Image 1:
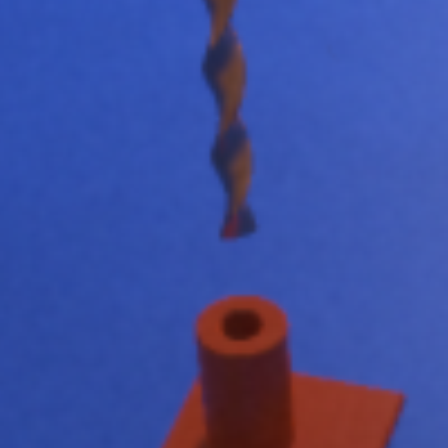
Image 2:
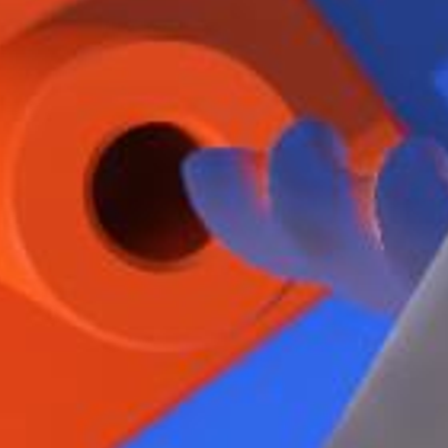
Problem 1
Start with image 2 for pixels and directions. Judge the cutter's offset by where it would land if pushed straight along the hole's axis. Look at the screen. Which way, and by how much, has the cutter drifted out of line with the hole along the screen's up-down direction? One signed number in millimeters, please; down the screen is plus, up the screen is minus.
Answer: -1 mm
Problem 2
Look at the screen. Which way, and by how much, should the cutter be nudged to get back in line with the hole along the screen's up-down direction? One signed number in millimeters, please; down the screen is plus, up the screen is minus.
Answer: +1 mm
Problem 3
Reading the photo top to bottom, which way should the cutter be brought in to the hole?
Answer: Toward the bottom
